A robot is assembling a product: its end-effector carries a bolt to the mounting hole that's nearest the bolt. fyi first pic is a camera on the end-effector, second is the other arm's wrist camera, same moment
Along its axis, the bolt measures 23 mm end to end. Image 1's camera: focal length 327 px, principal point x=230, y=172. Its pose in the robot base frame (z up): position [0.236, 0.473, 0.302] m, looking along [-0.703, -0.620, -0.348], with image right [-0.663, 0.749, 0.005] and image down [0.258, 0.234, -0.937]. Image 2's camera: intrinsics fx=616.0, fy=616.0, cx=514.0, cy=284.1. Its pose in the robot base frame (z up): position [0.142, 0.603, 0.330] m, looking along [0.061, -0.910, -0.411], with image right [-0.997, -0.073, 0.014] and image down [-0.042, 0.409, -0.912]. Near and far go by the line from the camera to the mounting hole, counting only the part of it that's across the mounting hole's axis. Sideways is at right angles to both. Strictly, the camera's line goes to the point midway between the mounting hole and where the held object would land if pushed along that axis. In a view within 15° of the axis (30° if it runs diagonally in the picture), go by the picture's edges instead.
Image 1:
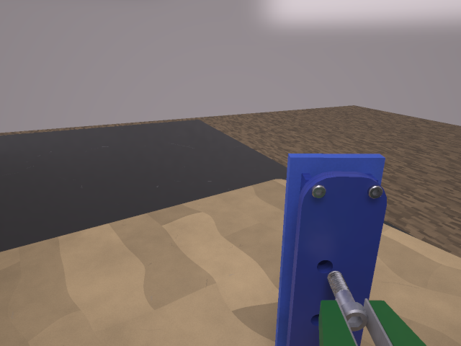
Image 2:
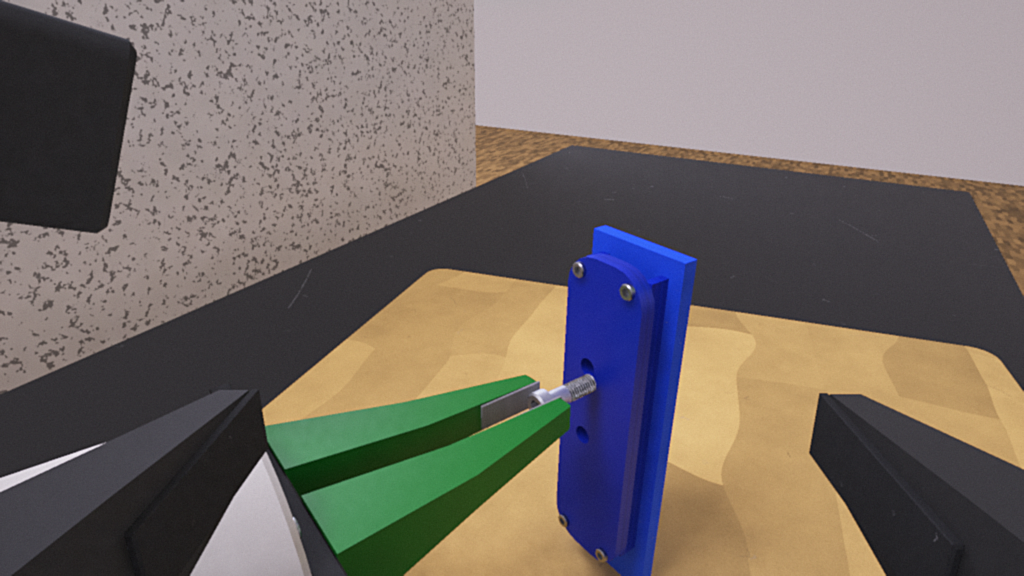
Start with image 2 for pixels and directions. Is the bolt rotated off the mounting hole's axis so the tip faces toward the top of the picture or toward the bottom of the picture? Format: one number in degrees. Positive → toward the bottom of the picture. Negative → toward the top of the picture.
-1

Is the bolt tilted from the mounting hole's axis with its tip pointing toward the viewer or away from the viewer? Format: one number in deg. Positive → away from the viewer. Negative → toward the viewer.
-1

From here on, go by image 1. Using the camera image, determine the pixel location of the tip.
x=334, y=276

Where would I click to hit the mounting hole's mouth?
x=324, y=266

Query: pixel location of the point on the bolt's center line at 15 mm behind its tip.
x=347, y=304

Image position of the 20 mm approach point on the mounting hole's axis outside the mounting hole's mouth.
x=340, y=303

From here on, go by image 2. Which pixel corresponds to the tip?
x=590, y=382

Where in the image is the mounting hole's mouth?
x=587, y=367

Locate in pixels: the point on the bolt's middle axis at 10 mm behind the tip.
x=567, y=393

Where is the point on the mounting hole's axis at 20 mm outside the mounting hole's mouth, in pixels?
x=540, y=387

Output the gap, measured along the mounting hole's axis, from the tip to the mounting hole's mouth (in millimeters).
2

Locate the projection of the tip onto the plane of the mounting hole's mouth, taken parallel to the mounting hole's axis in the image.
x=594, y=380

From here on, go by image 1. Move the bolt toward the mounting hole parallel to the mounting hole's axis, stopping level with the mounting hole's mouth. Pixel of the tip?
x=333, y=273

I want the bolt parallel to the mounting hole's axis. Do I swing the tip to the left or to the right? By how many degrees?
0 deg
